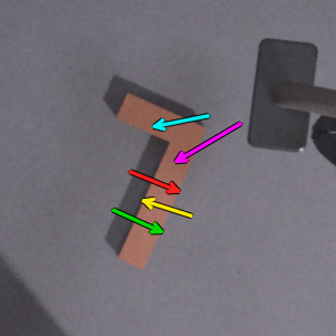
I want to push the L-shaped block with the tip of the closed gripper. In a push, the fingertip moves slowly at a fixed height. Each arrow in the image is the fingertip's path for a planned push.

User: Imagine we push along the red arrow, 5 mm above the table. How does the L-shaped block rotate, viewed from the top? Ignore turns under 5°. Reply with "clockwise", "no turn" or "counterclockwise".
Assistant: counterclockwise
